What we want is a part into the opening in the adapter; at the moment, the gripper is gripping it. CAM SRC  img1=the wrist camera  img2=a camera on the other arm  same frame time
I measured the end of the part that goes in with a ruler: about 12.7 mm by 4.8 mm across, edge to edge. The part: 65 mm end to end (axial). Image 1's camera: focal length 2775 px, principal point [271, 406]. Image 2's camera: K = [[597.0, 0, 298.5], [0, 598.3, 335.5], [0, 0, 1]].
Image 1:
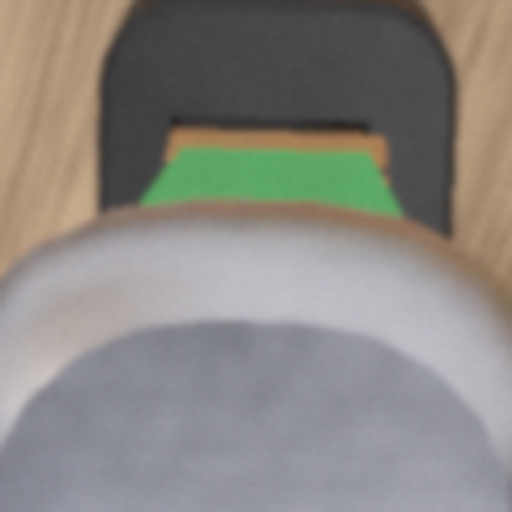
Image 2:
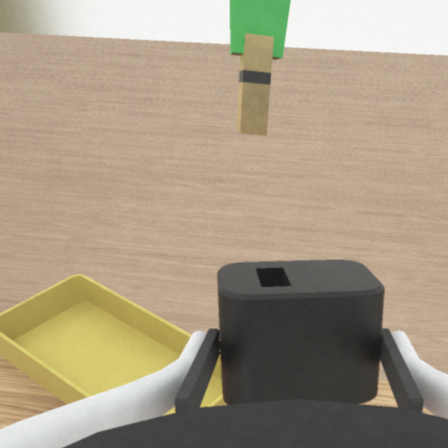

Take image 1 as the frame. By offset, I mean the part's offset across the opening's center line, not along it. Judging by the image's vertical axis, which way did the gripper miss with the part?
Up

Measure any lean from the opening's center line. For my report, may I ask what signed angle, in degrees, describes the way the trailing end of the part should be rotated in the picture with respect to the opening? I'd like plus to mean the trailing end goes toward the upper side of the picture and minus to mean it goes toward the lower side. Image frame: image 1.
+4.7°

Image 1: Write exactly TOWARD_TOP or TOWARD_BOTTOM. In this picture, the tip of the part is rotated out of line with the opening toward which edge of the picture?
TOWARD_TOP
